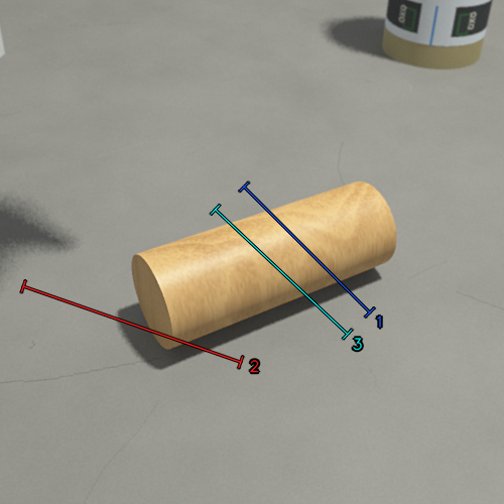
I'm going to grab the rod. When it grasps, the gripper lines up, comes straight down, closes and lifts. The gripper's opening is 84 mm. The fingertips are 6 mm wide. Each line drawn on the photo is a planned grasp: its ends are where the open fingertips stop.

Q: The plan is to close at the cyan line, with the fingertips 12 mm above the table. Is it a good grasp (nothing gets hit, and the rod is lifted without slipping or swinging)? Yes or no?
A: Yes
